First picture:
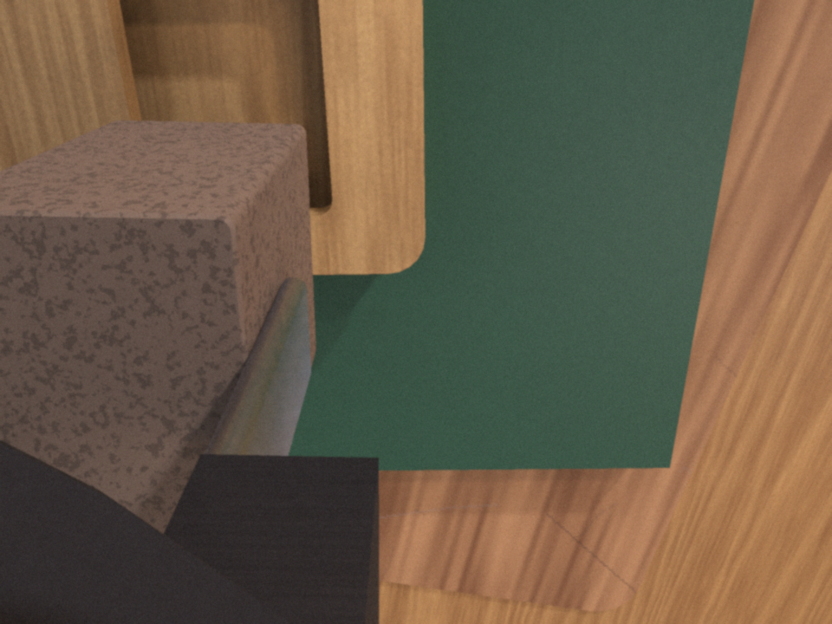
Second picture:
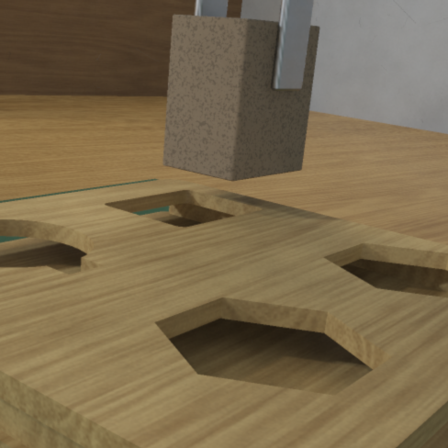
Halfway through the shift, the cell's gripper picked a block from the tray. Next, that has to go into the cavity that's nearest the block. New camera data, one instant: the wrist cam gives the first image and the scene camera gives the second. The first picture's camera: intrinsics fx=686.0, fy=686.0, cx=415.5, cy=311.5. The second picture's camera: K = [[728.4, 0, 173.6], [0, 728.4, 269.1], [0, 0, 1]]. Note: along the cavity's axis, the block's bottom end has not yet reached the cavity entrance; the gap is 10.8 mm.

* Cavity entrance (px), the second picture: (185, 206)
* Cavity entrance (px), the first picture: (224, 90)

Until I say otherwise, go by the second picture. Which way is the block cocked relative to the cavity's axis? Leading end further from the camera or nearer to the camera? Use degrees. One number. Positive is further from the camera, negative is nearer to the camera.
0

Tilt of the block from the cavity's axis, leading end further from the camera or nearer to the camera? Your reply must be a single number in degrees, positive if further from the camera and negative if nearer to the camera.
0
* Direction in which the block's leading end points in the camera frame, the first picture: [-0.01, -0.43, 0.91]

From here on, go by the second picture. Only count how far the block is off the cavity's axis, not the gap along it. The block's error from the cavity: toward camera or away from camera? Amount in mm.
Away from camera, 18.3 mm.
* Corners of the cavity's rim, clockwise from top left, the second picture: (100, 203), (187, 189), (265, 209), (182, 228)
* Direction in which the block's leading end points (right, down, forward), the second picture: [-0.07, 0.95, 0.31]
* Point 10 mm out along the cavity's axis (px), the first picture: (207, 99)
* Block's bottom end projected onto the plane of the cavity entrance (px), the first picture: (236, 225)

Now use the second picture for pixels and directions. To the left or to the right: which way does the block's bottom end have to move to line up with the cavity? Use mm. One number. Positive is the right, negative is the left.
-14.5
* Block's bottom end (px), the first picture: (220, 246)
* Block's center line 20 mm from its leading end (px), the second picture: (239, 107)
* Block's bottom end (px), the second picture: (233, 167)

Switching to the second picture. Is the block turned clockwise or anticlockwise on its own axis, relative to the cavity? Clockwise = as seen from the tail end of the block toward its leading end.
Clockwise

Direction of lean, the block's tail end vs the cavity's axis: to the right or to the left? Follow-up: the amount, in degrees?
1° left

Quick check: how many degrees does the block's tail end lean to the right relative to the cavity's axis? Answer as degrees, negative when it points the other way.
-1
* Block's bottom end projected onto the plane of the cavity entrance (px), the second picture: (230, 198)
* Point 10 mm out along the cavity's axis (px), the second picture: (188, 175)

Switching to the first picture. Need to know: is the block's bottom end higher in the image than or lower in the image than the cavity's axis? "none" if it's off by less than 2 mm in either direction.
Lower

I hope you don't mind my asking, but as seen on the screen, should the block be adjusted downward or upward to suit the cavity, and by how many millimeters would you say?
Upward, 23.3 mm
